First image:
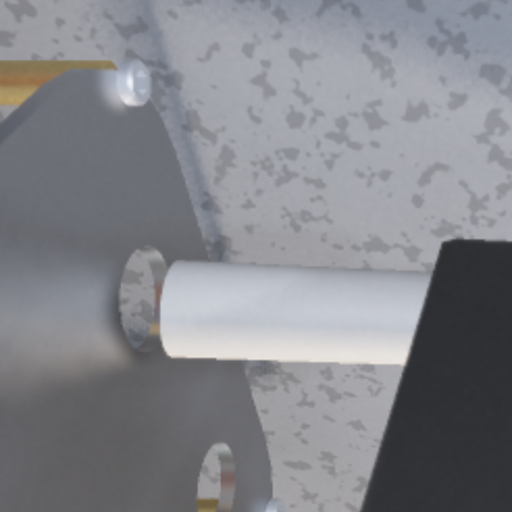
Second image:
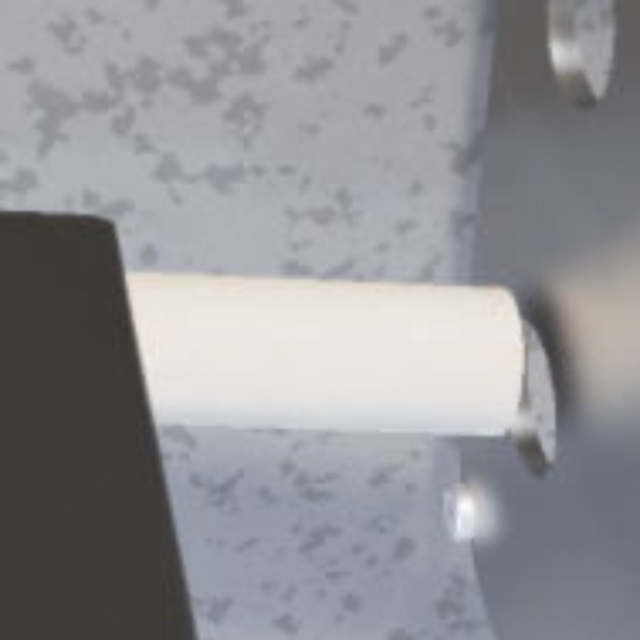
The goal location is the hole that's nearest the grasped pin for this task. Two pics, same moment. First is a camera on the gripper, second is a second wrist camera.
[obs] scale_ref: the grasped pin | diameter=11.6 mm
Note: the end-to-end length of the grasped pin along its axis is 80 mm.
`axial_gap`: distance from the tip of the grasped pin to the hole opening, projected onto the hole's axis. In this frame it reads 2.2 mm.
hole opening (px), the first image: [147, 298]
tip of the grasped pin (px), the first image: [176, 308]
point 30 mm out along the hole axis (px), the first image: [402, 298]
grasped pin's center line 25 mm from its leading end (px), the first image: [389, 316]
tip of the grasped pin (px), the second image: [499, 361]
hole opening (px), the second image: [528, 397]
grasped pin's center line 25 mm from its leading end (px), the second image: [185, 349]
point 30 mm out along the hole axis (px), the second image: [153, 436]
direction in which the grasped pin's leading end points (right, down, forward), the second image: [0.99, 0.05, 0.11]
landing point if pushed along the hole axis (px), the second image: [526, 358]
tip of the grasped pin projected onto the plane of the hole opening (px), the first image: [158, 308]

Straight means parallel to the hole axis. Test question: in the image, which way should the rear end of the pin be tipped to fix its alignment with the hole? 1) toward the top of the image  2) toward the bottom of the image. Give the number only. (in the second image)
2

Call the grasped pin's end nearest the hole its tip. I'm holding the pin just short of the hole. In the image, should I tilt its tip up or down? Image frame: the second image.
Up

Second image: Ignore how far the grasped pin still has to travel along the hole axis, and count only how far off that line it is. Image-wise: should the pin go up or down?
Down

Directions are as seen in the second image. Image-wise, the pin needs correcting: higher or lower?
Lower

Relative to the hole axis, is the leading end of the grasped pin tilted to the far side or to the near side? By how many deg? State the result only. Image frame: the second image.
far side, 1°

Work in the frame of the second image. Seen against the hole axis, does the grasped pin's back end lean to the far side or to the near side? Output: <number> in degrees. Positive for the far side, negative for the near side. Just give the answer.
-1

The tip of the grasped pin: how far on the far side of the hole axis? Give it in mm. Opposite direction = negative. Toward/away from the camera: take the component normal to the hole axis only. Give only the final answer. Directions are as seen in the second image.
-0.5

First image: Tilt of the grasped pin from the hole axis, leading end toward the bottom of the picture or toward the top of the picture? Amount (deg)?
up, 2°
